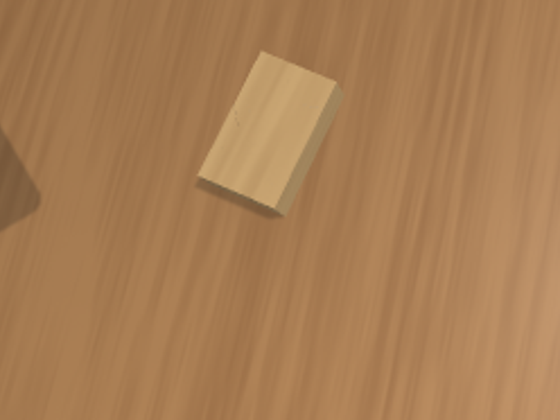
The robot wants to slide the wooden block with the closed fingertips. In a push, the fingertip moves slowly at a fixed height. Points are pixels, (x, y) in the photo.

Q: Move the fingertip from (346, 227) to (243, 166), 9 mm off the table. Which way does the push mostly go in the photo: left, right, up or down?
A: left

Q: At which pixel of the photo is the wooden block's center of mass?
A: (273, 134)

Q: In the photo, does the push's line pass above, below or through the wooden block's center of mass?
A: Below it

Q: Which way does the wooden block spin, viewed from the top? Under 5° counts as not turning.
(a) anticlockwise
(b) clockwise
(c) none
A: b
